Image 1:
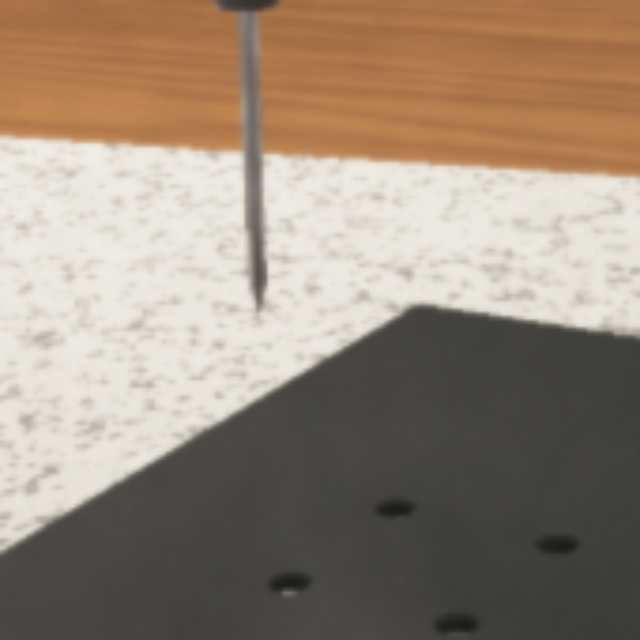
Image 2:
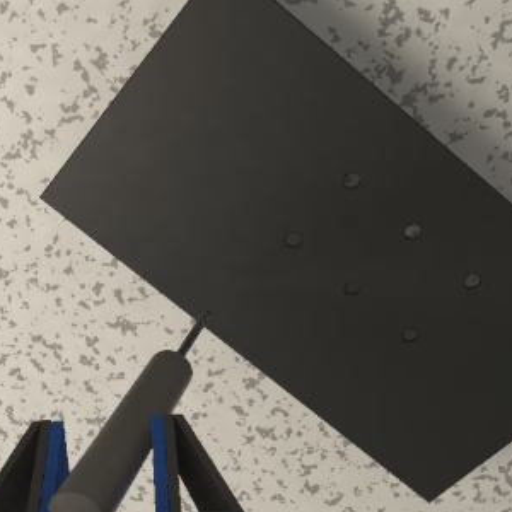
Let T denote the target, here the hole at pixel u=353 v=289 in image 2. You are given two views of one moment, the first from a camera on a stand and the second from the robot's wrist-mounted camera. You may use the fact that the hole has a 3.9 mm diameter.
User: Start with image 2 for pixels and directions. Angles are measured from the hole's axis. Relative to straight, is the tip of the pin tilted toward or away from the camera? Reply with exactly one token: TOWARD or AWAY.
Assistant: AWAY

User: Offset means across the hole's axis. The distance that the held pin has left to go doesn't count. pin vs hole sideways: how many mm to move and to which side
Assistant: 36 mm, right

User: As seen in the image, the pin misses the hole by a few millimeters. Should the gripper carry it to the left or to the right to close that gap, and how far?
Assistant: To the right, 36 mm

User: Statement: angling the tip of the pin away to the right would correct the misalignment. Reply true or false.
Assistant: false

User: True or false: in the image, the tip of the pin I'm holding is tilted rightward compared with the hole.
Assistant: True
